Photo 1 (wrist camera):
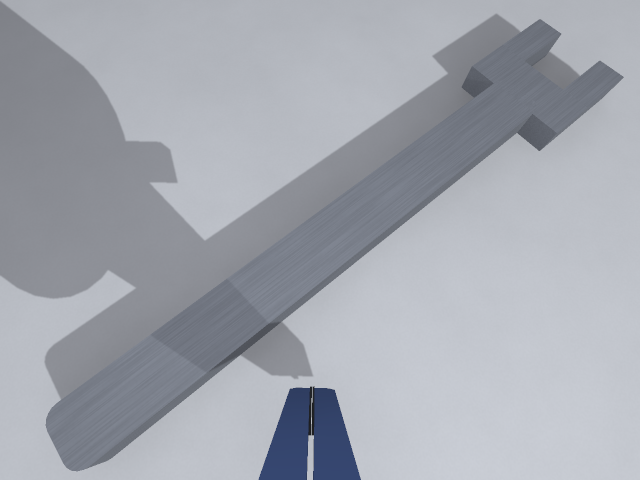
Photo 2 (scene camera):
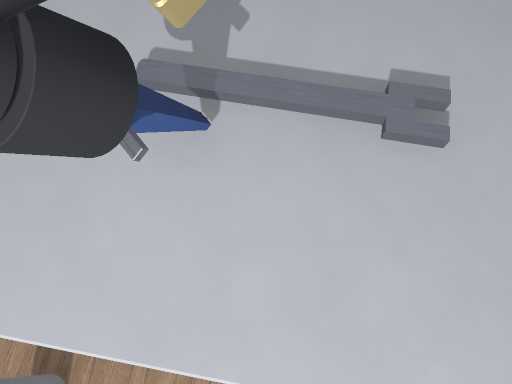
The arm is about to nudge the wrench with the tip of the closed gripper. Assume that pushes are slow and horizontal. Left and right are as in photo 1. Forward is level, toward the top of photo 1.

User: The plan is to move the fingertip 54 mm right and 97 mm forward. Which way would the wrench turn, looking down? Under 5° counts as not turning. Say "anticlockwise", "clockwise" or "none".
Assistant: none

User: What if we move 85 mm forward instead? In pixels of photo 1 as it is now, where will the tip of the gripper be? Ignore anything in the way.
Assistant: (313, 171)
